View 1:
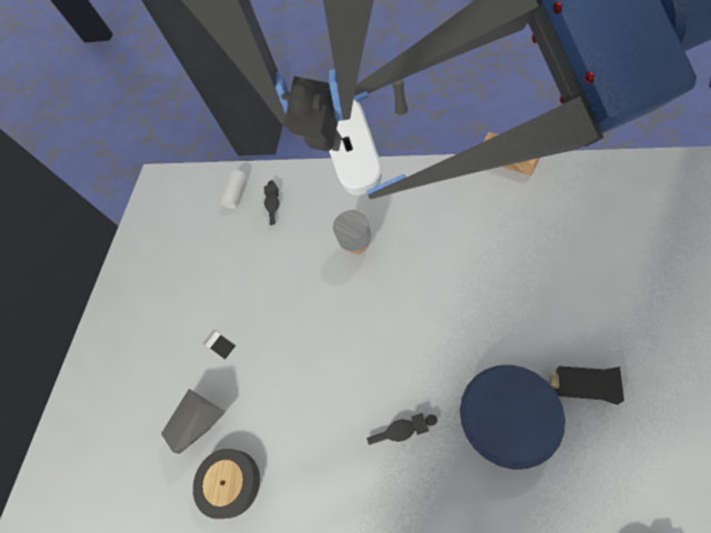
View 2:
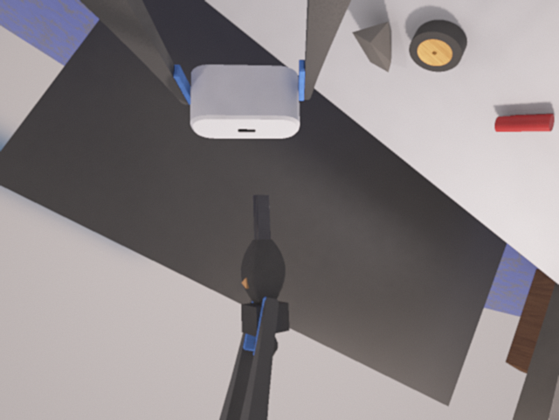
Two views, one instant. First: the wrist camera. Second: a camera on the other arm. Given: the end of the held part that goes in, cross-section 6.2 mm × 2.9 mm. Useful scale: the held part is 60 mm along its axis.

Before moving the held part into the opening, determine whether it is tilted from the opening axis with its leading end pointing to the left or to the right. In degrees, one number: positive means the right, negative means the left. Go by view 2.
-1

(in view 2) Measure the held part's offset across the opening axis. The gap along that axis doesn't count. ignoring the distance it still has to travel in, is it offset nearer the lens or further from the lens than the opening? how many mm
further from the lens, 4 mm

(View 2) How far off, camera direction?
4 mm too far from the camera.

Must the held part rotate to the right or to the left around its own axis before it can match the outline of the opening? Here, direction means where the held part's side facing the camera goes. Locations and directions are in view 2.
Left

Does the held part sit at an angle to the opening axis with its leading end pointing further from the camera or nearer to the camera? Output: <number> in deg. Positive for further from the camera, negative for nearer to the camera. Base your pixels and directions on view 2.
-4
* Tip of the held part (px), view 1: (337, 143)
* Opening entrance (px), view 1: (347, 144)
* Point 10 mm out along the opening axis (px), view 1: (345, 137)
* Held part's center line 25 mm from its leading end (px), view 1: (324, 127)
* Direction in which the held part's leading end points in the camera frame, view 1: [0.12, -0.05, 0.99]
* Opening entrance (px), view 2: (246, 130)
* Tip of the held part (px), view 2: (261, 195)
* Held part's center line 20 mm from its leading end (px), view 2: (262, 248)
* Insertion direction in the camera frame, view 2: [-0.02, -0.98, 0.17]
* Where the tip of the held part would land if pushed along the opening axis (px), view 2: (260, 134)
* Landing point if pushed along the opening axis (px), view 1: (343, 158)

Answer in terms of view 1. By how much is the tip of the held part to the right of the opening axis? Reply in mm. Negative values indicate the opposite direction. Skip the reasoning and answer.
-2

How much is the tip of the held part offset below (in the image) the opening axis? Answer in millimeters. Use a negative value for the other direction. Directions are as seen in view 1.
6

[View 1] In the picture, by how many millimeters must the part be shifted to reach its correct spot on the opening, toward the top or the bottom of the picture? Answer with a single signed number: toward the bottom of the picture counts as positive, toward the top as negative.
-6 mm
